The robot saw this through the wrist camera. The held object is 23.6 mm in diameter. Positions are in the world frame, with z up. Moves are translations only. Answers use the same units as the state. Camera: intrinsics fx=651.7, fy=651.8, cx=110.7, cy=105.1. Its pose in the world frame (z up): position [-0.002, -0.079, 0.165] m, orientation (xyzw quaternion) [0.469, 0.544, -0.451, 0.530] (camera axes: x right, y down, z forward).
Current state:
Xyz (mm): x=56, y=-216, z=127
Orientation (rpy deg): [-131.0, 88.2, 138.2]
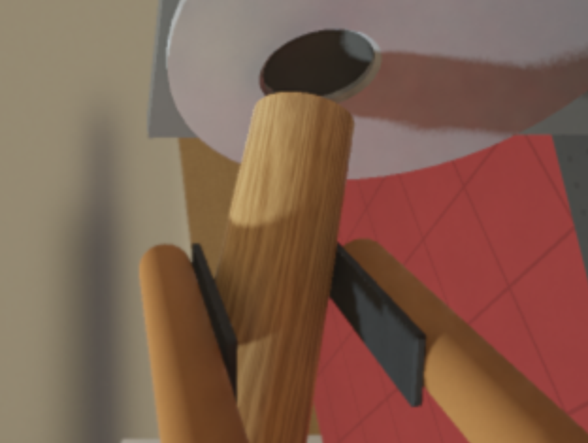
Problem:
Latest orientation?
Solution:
[-131.0, 88.2, 138.2]
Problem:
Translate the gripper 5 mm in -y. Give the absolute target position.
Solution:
x=56, y=-221, z=127
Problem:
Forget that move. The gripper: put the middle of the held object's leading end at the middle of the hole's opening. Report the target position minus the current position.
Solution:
x=-11, y=-5, z=-5
